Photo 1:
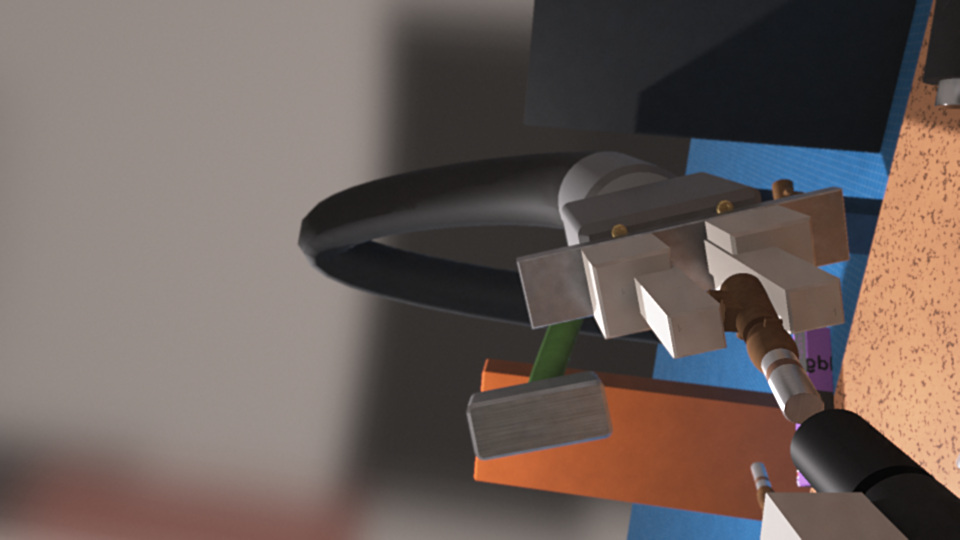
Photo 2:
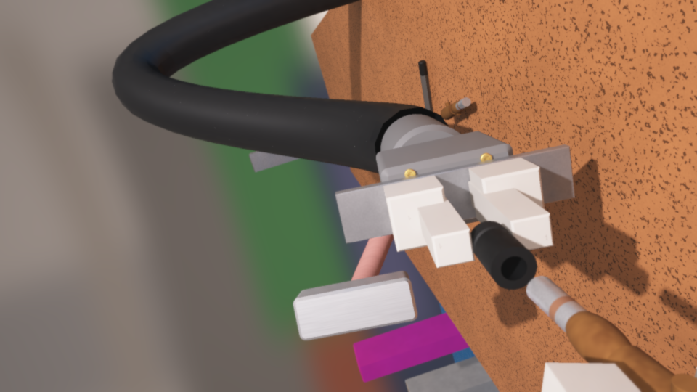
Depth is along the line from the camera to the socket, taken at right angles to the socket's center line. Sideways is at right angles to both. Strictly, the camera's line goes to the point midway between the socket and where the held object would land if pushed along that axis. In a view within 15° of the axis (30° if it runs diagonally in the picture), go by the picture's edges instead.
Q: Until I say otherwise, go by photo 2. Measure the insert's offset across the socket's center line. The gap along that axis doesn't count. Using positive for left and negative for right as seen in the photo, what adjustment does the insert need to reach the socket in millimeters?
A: +1.6 mm
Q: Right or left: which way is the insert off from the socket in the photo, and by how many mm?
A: Right, 1.6 mm
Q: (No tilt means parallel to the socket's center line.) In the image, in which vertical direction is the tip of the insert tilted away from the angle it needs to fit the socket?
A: Up
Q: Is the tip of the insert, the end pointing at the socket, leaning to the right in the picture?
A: No
